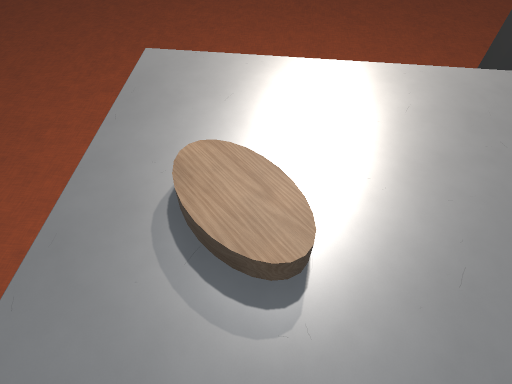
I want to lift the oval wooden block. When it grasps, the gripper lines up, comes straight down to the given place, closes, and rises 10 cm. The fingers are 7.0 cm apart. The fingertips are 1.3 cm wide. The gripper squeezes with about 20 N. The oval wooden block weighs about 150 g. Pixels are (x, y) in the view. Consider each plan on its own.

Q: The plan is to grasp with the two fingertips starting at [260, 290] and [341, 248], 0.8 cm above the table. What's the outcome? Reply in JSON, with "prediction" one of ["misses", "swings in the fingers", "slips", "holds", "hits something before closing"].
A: {"prediction": "slips"}

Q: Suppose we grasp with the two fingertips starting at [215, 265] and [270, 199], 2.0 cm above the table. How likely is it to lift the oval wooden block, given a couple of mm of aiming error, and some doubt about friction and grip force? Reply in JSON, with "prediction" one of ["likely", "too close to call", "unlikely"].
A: {"prediction": "unlikely"}
